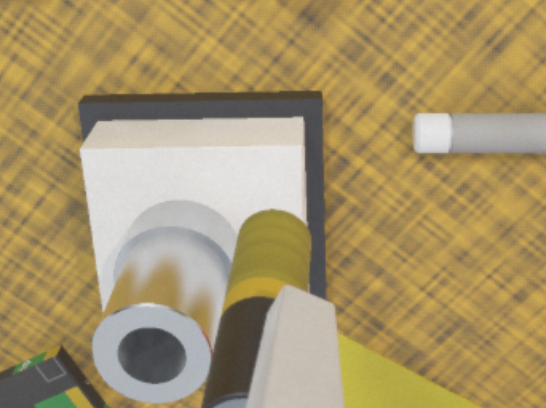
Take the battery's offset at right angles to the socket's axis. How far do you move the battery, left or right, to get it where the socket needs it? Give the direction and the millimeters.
19.4 mm left
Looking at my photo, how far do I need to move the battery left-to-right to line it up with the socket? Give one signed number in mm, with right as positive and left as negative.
-19.4 mm
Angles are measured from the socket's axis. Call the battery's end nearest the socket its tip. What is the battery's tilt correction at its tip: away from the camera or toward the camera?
The tip needs 3° away from the camera.
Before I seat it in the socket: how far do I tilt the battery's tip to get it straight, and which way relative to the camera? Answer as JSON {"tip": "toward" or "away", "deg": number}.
{"tip": "away", "deg": 3}
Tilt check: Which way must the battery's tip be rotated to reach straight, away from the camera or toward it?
The tip must be rotated 3° away from the camera.
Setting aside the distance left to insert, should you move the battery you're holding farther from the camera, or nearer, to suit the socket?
Farther
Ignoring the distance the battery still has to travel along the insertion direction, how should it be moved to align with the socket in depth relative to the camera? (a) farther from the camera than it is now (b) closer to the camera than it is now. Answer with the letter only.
a
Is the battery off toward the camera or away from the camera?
toward the camera
